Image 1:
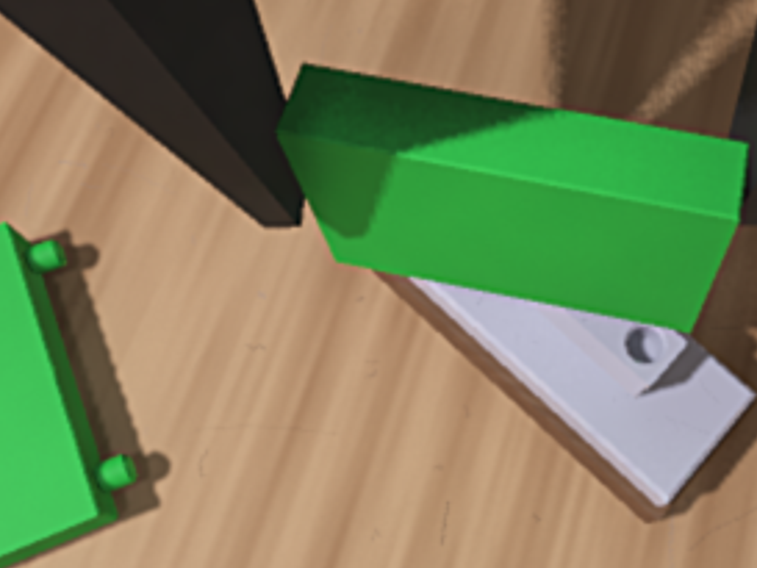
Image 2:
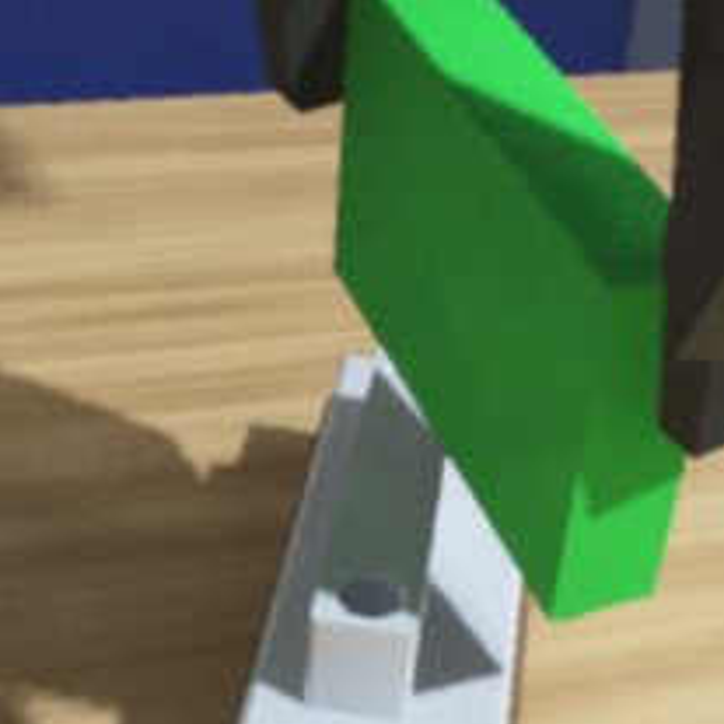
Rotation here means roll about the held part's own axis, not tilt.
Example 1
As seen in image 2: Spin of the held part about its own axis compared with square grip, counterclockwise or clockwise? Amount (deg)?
clockwise, 13°
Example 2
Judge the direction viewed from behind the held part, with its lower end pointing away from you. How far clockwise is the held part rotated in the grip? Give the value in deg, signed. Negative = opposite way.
13
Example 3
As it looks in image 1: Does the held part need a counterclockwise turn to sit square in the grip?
yes
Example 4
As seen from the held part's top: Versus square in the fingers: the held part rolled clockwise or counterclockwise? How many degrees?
clockwise, 13°
